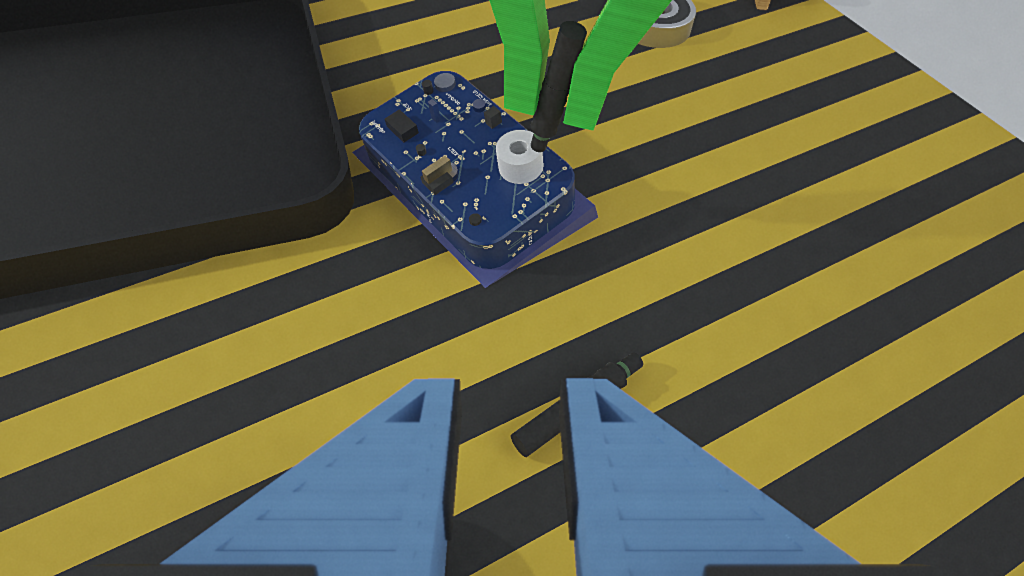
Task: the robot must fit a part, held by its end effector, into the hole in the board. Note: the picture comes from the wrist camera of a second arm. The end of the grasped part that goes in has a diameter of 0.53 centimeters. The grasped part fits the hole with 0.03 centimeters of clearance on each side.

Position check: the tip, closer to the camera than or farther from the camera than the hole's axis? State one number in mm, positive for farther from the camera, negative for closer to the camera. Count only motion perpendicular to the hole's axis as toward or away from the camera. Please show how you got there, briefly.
Tip at (538, 146), hole at (518, 147)
Gap along the axis ≈ 2.1 mm
Pushed straight in, it lands at (538, 150)
Its miss has a component of 5.8 px closer to the camera
Scale that way ≈ 2.3 px/mm
Offset = 5.8 / 2.3 = 2.5 mm
Answer: -2.5

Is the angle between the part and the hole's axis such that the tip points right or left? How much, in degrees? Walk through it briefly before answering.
Tip at (538, 146)
30 mm back along its center line: (559, 76)
If it were straight, that would be at (532, 76)
The difference has a component of 26.7 px right
At about 3.46 px/mm, that's 26.7 / 3.46 = 7.7 mm
Its tail end leans asin(7.7 / 30) = 15° that way, so its tip points left
Answer: left, 15 deg
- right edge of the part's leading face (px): (546, 147)
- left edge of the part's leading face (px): (530, 145)
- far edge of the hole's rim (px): (518, 140)
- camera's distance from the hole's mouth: 23.9 cm
